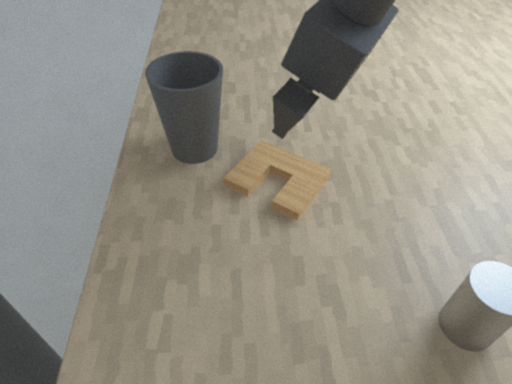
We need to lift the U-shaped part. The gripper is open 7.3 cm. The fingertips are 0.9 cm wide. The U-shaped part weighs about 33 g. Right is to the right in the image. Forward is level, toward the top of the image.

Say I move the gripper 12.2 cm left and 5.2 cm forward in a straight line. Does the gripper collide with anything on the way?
Yes.
